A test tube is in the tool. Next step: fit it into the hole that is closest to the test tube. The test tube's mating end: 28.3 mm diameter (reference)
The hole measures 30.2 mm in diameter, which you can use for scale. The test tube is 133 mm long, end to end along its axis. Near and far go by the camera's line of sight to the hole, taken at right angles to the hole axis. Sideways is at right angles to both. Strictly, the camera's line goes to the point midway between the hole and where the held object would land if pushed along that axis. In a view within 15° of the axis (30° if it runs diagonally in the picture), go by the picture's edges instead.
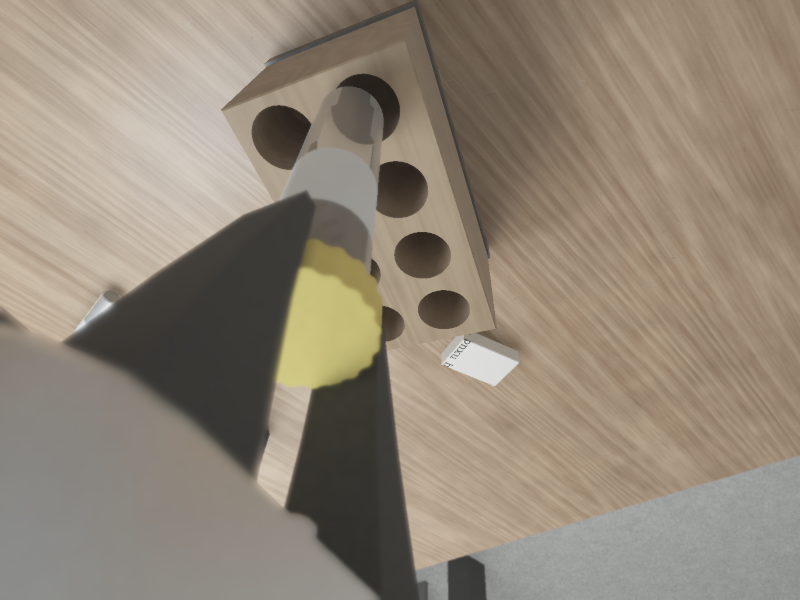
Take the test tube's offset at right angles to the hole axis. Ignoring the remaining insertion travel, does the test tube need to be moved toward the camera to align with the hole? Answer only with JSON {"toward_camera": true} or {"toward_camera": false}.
{"toward_camera": true}
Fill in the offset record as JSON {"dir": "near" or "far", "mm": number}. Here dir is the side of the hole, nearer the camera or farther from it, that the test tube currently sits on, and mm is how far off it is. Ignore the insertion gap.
{"dir": "far", "mm": 5.1}
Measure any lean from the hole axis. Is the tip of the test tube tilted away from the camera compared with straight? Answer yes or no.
yes
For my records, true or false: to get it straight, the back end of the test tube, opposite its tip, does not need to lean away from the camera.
False
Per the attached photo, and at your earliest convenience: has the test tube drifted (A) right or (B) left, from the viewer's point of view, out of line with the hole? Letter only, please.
B
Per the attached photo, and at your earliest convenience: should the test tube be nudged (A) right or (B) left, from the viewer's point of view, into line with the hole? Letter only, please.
A
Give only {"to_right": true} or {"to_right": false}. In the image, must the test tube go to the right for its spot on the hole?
{"to_right": true}
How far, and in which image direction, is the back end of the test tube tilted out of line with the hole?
3° to the right
